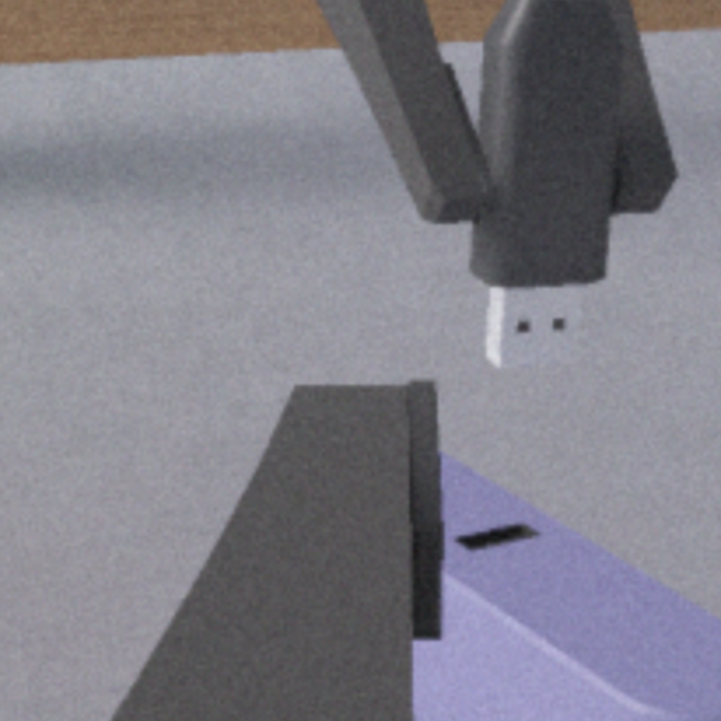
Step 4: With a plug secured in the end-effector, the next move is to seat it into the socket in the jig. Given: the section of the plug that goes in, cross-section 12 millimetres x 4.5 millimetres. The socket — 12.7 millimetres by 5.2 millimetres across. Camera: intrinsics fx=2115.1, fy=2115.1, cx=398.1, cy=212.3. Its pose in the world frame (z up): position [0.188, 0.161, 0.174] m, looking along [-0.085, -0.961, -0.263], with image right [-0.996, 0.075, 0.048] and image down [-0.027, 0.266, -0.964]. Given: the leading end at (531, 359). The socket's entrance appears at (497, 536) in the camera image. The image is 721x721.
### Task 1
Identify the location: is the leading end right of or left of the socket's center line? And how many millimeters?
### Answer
3.2 mm right

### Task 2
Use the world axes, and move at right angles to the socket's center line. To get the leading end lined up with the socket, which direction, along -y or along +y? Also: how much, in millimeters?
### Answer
5.7 mm -y

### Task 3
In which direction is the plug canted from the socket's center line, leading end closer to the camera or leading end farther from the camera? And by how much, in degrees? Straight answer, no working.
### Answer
0°

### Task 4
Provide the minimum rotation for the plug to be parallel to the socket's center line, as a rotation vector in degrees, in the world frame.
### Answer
[0, 0, 0]

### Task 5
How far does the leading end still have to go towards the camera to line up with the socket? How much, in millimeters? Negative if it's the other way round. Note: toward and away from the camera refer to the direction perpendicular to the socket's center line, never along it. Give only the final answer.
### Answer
-5.3

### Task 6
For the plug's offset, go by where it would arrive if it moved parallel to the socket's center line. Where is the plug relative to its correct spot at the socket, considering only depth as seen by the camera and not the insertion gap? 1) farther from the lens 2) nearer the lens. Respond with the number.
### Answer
2

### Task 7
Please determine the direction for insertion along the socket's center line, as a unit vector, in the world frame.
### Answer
[0.00, 0.00, -1.00]

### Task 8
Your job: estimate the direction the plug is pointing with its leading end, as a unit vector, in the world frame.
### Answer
[0.00, 0.00, -1.00]
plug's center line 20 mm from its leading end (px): (541, 219)
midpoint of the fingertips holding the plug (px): (554, 206)
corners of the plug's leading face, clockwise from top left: (485, 357), (564, 351), (578, 362), (497, 368)
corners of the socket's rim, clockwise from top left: (450, 538), (522, 522), (543, 535), (471, 552)
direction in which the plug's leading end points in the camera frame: [-0.05, 0.96, 0.27]
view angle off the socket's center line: 66°
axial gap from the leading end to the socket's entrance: 28.8 mm
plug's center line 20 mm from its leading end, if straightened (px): (541, 219)
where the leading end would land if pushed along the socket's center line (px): (518, 553)
